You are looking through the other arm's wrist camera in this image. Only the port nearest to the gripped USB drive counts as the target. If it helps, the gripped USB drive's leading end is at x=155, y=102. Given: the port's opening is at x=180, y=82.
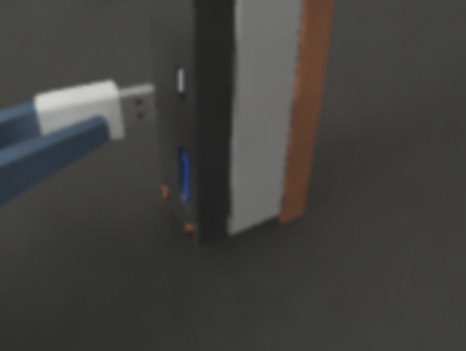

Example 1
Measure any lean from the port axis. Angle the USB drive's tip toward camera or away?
away
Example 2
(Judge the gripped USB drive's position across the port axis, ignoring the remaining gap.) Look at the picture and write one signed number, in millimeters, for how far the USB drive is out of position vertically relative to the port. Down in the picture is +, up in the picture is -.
+3.5 mm
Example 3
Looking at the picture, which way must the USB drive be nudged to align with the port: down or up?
Up
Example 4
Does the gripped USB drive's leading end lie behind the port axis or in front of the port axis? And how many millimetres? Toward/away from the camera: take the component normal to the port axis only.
Can't tell exactly from this view: somewhere between 1.0 mm behind and 12.0 mm behind. A closer look or another angle would help.
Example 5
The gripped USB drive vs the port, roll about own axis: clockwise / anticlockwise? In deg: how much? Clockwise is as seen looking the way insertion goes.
Hard to tell from this view: probably between 3° clockwise and 32° anticlockwise. A closer look or another angle would help.
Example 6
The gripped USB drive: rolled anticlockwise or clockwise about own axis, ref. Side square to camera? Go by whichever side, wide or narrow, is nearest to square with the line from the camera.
Clockwise
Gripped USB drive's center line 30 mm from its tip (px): x=64, y=119
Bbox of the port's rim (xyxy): [176, 63, 184, 102]
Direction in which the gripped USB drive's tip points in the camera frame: [0.96, -0.19, 0.22]
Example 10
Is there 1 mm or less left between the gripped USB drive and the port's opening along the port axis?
No
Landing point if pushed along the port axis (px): x=181, y=93
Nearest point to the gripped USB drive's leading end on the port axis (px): x=154, y=91
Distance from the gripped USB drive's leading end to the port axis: 4.4 mm
